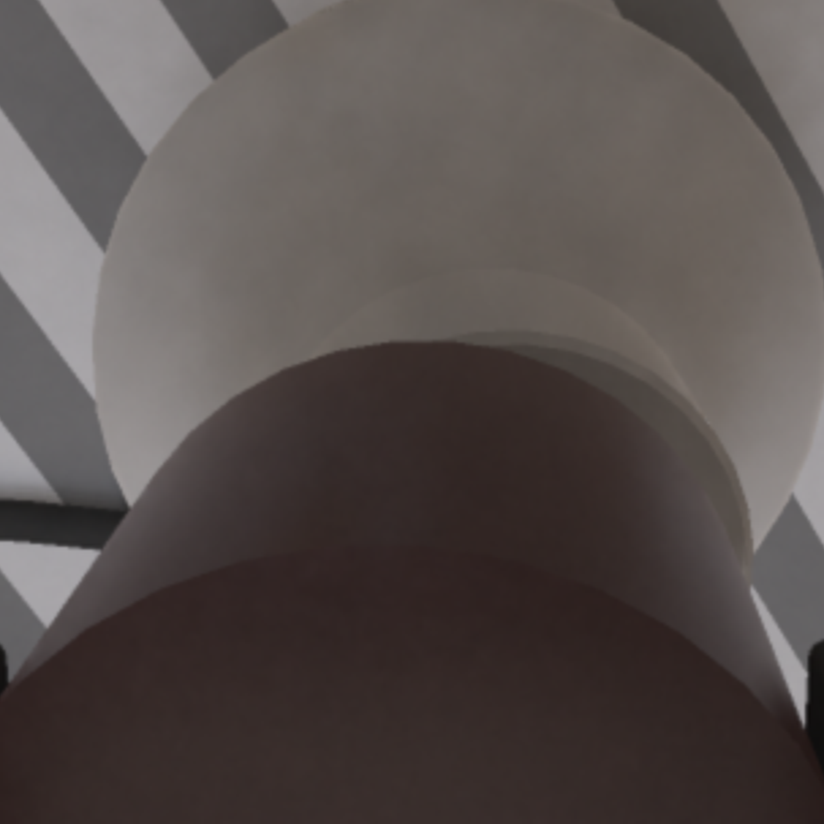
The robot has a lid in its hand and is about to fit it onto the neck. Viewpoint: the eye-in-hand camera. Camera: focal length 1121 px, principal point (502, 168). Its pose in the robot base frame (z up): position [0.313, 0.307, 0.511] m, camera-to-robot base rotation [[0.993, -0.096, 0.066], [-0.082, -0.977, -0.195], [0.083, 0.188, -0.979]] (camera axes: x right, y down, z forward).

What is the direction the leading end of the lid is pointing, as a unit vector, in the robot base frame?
[0.08, -0.02, -1.00]

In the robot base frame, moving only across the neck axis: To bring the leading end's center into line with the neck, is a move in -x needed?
no

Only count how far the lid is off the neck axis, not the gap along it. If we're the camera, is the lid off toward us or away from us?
toward us

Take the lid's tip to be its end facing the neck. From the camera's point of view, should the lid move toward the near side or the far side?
Toward the far side.

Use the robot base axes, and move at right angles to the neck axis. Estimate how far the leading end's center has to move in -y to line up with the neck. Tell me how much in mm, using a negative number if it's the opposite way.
0.7

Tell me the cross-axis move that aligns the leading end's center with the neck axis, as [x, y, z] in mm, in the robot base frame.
[5.9, -0.7, 0.0]

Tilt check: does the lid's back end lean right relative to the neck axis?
no

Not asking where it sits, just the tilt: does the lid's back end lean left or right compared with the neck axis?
left

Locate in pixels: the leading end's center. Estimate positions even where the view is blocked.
(426, 645)

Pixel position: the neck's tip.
(502, 581)

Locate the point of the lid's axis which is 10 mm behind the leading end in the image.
(416, 742)

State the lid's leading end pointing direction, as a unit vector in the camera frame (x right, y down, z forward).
[0.00, -0.17, 0.98]

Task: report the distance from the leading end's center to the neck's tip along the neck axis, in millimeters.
7.9 mm

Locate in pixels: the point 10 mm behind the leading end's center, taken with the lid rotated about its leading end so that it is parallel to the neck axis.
(429, 744)

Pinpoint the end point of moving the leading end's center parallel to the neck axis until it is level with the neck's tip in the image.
(425, 582)
